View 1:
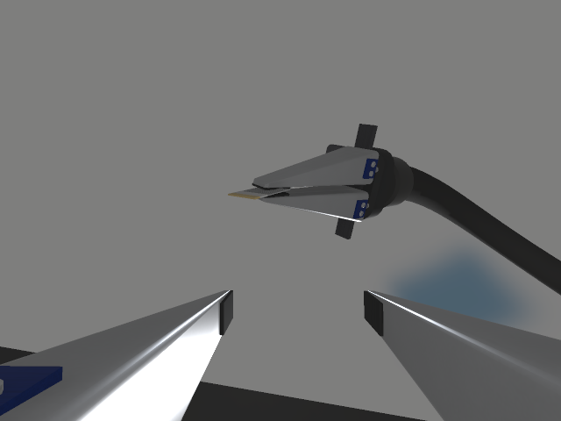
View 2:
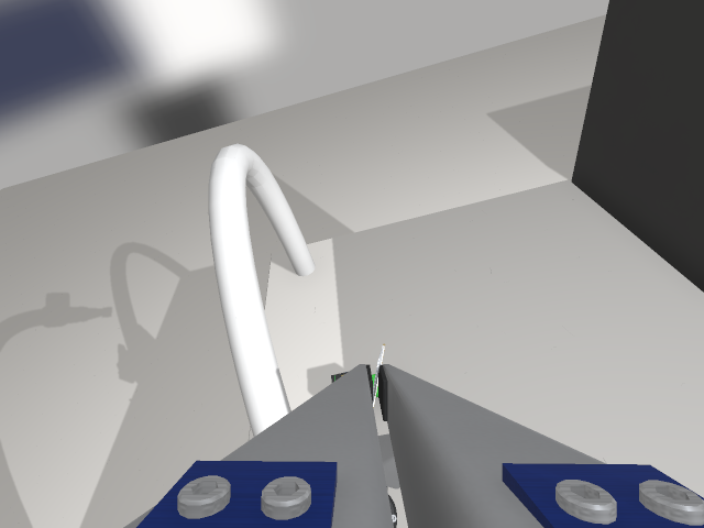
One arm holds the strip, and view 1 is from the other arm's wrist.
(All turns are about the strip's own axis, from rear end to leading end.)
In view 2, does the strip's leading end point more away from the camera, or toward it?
away
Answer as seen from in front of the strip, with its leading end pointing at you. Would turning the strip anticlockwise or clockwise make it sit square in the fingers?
clockwise
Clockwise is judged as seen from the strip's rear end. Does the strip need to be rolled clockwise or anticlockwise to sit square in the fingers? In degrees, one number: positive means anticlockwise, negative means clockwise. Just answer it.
11
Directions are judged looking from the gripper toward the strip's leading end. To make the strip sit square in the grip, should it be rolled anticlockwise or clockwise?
anticlockwise
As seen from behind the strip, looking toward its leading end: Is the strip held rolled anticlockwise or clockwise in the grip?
clockwise
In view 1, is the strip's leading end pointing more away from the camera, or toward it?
toward
